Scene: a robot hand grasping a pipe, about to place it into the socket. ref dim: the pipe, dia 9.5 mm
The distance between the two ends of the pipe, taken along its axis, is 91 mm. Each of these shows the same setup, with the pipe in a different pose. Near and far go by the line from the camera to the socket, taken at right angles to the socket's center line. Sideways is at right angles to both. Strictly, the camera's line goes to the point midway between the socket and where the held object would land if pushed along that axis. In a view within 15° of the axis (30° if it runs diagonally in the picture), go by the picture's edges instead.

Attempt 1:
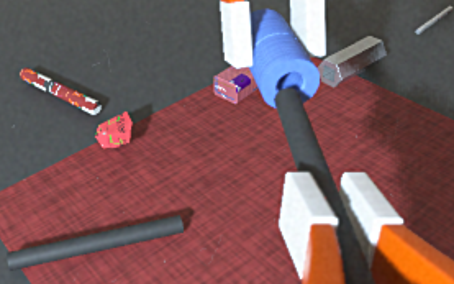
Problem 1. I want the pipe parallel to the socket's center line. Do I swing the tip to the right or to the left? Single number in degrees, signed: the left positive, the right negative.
5
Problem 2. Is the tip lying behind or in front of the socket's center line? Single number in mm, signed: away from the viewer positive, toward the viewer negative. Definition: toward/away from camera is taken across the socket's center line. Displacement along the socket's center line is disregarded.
2
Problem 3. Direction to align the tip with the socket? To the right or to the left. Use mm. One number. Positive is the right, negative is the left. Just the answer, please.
4
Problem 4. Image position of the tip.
(286, 98)

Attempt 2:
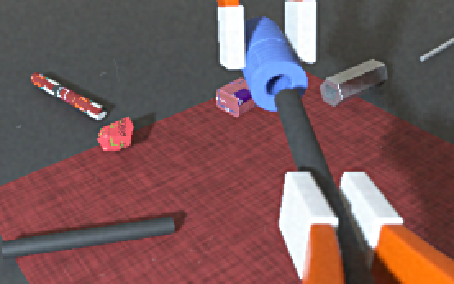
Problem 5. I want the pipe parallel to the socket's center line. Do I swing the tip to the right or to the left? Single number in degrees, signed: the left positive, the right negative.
3
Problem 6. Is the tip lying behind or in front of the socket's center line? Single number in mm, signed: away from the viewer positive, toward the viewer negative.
-1
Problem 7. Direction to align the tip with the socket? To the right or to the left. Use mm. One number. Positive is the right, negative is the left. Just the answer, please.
-1
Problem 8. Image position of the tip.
(286, 98)

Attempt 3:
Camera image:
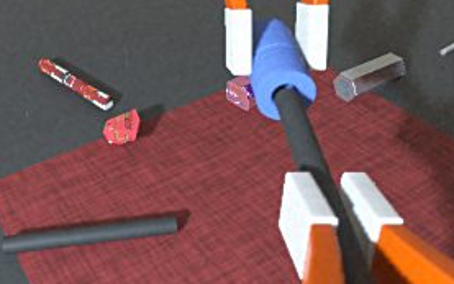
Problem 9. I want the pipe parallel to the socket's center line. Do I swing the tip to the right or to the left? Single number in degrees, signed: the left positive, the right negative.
0
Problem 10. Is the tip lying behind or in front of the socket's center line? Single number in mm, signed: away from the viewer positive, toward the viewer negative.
0
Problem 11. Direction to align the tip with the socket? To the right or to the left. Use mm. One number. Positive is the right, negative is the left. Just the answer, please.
0
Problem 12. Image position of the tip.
(286, 98)

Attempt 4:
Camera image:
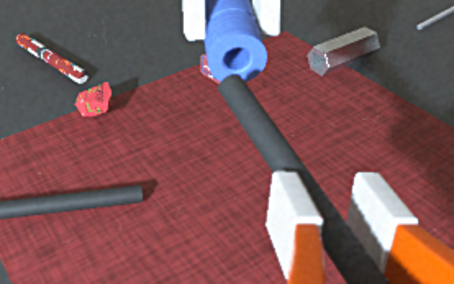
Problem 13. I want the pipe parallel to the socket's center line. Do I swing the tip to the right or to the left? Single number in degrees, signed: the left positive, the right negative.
-17
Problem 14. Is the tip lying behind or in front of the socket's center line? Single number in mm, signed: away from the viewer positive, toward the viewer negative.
-2
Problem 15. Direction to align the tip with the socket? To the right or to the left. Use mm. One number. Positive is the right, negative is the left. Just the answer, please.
5
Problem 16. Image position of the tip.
(229, 83)

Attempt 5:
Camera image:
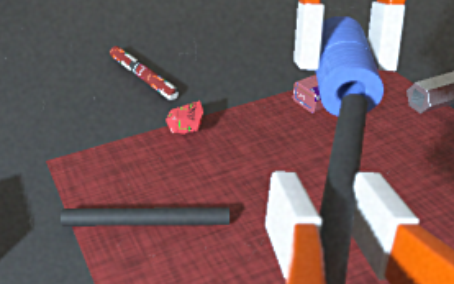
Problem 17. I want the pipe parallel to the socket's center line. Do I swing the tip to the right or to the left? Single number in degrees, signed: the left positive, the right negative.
12
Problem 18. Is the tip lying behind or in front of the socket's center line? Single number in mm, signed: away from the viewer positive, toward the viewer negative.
2
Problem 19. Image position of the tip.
(354, 104)

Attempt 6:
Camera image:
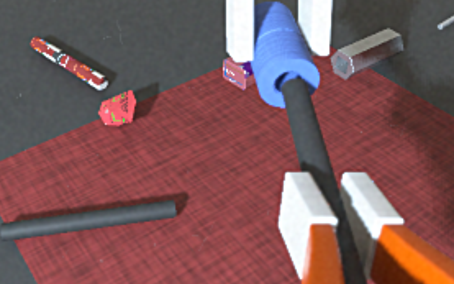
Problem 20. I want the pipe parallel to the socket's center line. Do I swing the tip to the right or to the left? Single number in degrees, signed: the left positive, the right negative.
4
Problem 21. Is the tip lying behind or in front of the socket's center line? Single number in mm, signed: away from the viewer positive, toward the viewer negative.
2
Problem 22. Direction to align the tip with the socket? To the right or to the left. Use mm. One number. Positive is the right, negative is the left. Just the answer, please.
-1
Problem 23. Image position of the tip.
(294, 87)

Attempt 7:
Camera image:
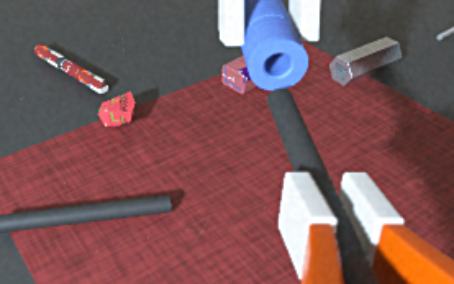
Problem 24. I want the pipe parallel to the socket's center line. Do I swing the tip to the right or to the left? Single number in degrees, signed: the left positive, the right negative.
-2
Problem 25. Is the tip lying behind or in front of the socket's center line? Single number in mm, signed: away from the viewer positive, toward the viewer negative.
9
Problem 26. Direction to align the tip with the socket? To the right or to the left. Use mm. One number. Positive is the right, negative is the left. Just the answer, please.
4
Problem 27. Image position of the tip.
(279, 98)

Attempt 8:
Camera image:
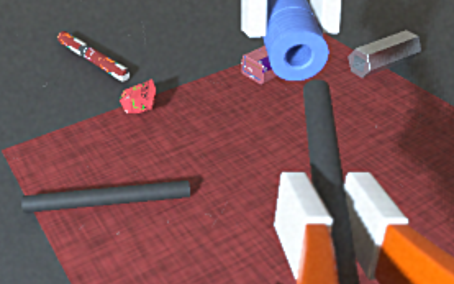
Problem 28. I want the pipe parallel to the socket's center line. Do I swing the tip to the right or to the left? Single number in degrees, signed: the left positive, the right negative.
8
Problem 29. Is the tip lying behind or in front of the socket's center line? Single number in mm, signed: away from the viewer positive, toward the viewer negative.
5
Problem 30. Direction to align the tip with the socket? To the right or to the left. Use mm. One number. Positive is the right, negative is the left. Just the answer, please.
-2
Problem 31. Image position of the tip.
(316, 89)
